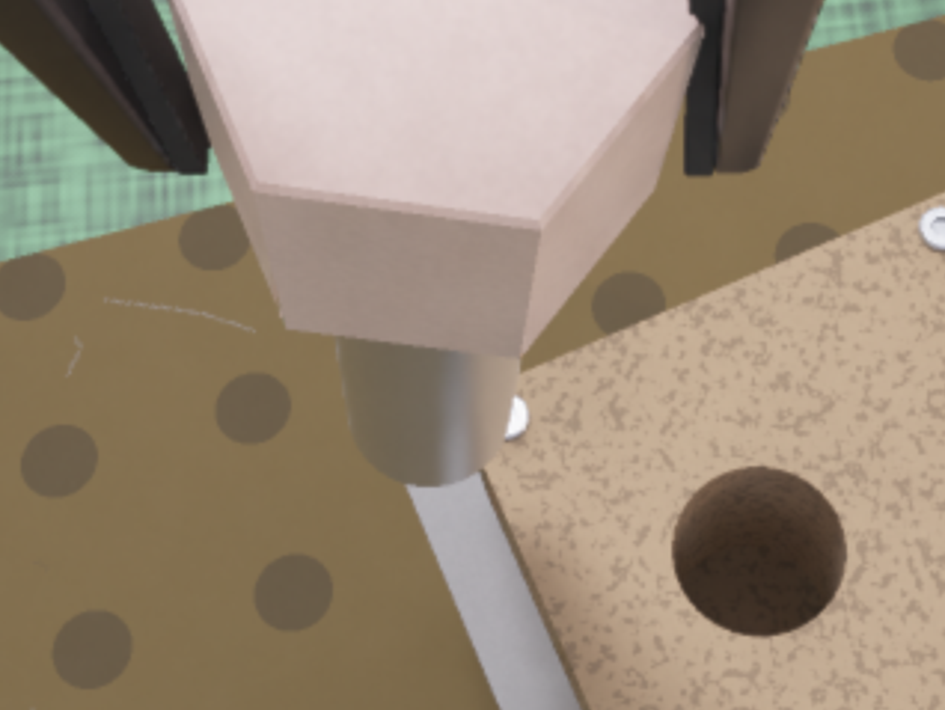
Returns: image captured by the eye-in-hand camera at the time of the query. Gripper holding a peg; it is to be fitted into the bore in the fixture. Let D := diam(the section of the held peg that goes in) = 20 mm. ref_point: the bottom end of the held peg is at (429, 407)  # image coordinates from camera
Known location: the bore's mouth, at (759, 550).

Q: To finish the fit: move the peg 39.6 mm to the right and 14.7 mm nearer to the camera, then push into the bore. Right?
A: No. Tilt the peg's rear end 7° to the left and 5° further from the camera, pivoting on its tip. Then make that move, and guide it straight in.
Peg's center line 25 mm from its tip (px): (430, 348)
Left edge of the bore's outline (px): (672, 562)
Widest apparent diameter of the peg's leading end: 165 px
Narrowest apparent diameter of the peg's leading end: 157 px
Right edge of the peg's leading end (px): (511, 398)
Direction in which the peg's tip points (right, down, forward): [-0.12, 0.30, 0.95]
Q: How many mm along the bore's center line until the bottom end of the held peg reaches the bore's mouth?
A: Can't tell exactly when looking along the axis: roughly 11 to 38 mm. A side view would settle it.
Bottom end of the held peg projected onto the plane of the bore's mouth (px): (460, 486)
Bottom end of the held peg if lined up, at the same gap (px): (770, 478)
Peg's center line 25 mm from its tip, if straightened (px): (401, 332)
